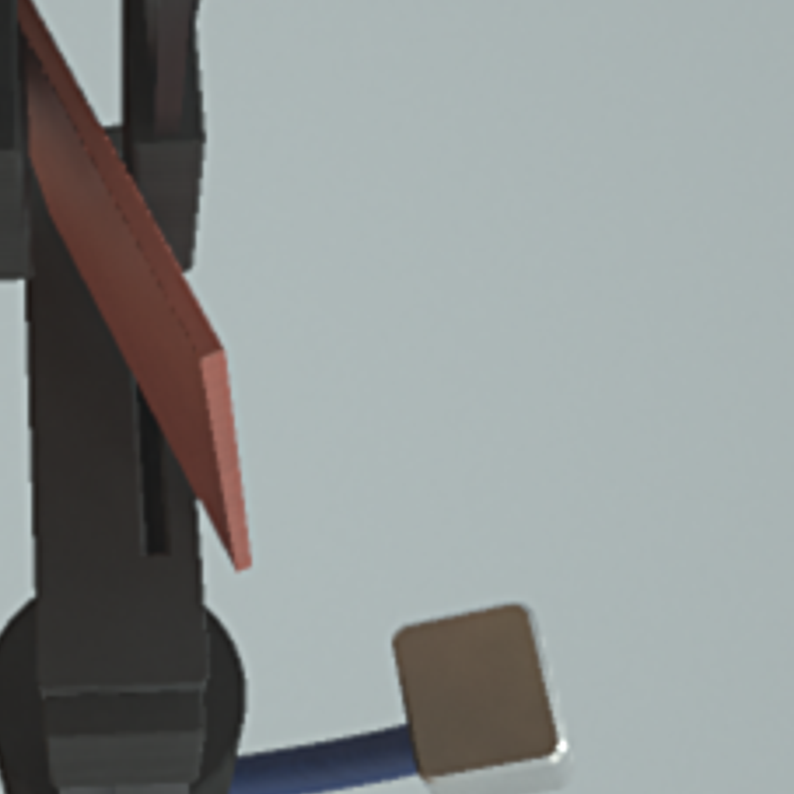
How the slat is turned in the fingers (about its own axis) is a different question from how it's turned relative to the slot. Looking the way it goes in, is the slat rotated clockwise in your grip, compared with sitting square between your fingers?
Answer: No
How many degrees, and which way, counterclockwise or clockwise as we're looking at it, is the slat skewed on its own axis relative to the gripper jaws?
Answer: 22.4 degrees counterclockwise
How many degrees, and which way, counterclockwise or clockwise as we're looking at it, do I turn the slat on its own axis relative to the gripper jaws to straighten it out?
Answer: 22.4 degrees clockwise
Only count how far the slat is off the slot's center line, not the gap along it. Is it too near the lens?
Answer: Yes
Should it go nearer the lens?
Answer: No
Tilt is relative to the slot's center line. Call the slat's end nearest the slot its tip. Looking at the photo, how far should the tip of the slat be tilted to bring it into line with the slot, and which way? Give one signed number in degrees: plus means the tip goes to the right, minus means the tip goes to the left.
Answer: -6.9°
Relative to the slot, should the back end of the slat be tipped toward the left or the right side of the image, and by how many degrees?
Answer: Toward the right side, 6.9 degrees
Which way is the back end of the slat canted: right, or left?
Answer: It's canted left.
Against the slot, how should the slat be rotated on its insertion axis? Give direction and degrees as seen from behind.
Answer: Clockwise 22.3°
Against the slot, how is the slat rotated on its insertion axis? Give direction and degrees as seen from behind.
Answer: Anticlockwise 22.3°
